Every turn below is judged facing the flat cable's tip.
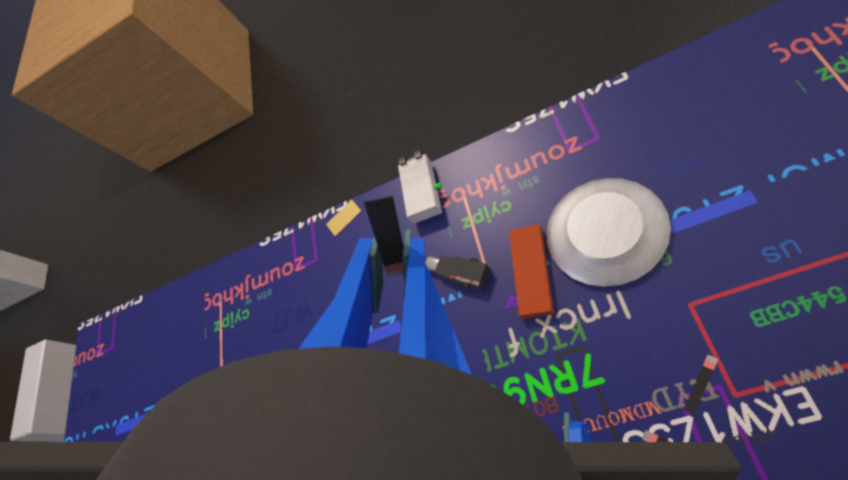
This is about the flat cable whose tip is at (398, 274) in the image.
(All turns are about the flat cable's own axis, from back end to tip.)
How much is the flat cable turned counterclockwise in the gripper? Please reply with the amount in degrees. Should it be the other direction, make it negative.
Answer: -12.4
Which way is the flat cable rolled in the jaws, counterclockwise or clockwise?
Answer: Clockwise
